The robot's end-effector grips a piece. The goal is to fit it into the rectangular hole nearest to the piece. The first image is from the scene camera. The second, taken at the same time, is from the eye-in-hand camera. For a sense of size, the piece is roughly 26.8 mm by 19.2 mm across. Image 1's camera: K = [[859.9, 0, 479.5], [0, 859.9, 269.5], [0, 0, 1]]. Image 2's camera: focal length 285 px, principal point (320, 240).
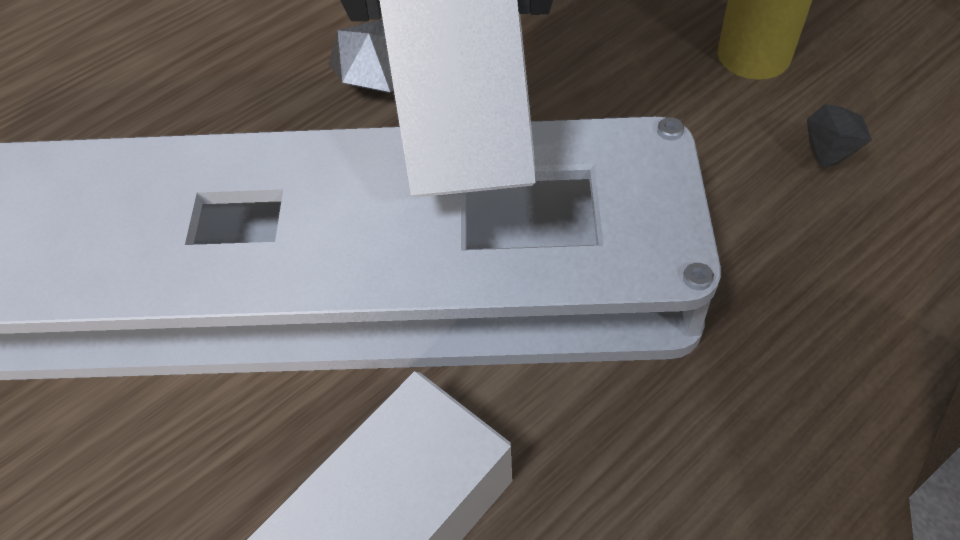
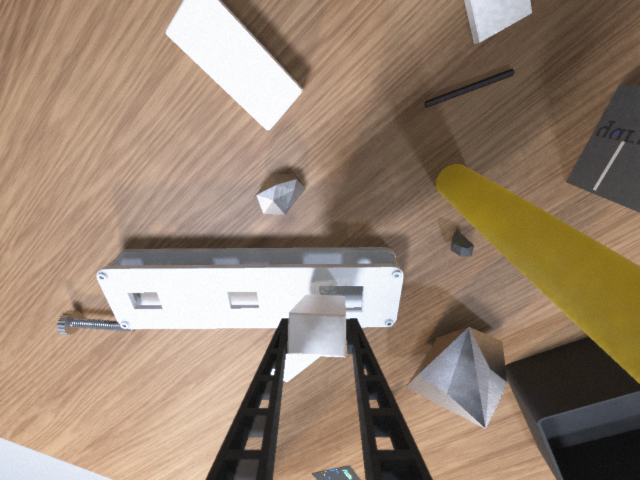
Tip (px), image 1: (475, 179)
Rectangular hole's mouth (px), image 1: (529, 205)
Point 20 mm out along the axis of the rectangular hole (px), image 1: (529, 146)
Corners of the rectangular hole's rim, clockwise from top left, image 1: (465, 171), (590, 166), (598, 241), (465, 246)
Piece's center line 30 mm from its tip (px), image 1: (458, 43)
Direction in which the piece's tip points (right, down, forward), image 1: [0.12, 0.91, 0.39]
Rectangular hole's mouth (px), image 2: (341, 299)
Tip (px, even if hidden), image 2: (324, 309)
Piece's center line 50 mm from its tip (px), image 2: (318, 328)
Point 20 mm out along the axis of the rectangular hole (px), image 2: (344, 320)
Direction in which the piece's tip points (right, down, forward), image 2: [0.08, 0.05, 1.00]
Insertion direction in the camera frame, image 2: [0.00, -0.49, 0.87]
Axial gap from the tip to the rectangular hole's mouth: 9.8 mm
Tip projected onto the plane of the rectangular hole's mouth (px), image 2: (324, 299)
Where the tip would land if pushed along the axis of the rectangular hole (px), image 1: (477, 207)
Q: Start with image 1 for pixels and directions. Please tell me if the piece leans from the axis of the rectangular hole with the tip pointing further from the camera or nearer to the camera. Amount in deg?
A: Nearer, 32°
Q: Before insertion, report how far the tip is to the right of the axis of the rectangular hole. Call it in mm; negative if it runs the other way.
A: -12.1
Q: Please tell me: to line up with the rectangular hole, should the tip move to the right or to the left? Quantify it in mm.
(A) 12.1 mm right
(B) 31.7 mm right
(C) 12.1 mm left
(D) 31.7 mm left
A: A
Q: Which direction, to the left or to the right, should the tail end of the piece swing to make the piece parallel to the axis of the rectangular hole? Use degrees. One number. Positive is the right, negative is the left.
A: 4
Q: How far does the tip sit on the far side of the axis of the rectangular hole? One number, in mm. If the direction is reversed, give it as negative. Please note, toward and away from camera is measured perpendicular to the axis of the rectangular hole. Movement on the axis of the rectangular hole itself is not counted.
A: 0.2
